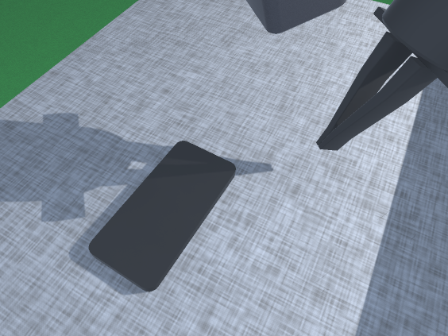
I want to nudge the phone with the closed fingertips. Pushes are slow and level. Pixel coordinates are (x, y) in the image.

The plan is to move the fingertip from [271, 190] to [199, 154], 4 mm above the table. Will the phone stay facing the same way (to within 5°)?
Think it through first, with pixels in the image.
In the image, it goes mostly left.
The center of mass is at [168, 206].
The push's line passes above the center of mass.
Pushing left, above the center of mass, turns it counterclockwise.
Answer: No.
